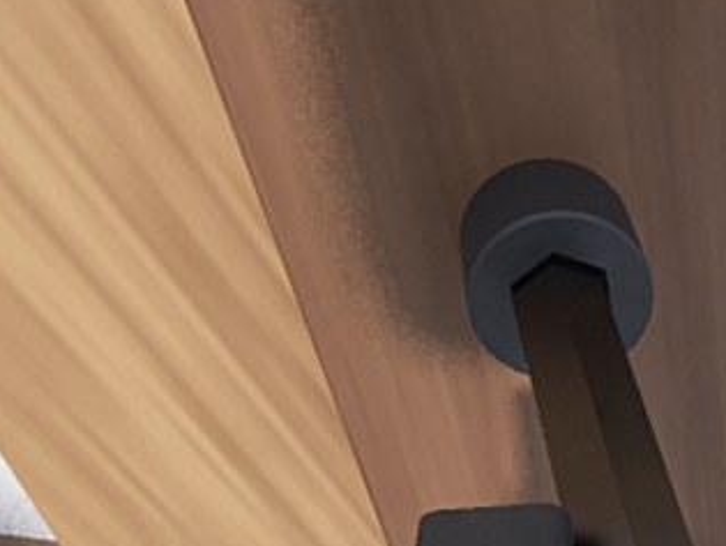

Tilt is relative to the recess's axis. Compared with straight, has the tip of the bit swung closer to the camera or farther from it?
closer
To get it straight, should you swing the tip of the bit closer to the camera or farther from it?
farther
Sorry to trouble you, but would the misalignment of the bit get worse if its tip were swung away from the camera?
No
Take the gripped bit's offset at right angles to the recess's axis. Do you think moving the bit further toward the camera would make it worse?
Yes
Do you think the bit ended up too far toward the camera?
Yes
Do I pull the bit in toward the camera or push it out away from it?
Push it out away from the camera, 1 mm.
